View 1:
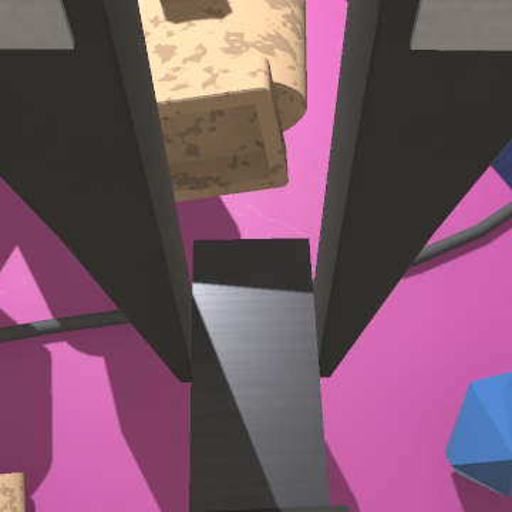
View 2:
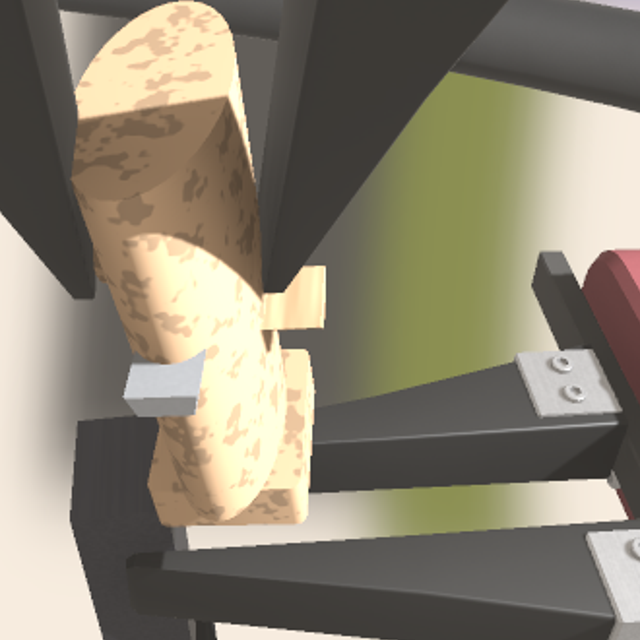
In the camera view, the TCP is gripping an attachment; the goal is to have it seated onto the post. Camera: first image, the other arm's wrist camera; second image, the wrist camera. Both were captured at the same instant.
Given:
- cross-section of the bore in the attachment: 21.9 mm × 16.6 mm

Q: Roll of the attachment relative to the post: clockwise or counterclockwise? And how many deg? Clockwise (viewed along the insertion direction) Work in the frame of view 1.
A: 10 deg clockwise
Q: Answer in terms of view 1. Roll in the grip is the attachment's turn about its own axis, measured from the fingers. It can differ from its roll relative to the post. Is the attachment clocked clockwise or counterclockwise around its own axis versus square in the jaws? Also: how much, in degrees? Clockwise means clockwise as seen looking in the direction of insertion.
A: 10 deg clockwise
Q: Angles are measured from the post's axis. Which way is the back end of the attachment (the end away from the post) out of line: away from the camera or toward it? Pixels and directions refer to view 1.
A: Away from the camera
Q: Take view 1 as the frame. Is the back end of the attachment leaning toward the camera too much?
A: No
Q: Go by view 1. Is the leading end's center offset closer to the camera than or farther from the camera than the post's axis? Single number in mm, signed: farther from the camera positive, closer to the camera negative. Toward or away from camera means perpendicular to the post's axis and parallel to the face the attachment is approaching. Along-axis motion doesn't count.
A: -20
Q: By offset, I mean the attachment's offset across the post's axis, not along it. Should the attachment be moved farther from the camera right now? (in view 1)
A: Yes
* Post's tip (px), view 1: (252, 263)
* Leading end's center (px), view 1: (201, 152)
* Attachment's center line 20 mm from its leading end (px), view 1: (203, 78)
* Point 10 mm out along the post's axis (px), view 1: (251, 221)
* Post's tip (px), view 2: (120, 463)
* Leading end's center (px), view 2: (241, 452)
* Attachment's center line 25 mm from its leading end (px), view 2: (213, 339)
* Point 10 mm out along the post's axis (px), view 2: (112, 423)
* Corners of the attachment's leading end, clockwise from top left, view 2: (185, 389), (315, 384), (306, 525), (158, 527)
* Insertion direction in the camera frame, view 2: [0.04, 0.78, 0.63]
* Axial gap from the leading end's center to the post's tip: 9 mm
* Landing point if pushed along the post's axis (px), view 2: (245, 489)
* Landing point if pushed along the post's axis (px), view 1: (201, 194)
